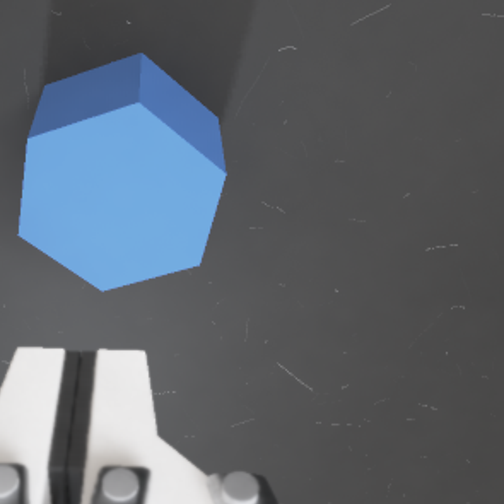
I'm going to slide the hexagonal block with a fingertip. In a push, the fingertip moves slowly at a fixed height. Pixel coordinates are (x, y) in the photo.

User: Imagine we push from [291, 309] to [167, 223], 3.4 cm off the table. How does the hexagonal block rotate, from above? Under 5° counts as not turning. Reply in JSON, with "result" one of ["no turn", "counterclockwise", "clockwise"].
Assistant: {"result": "no turn"}
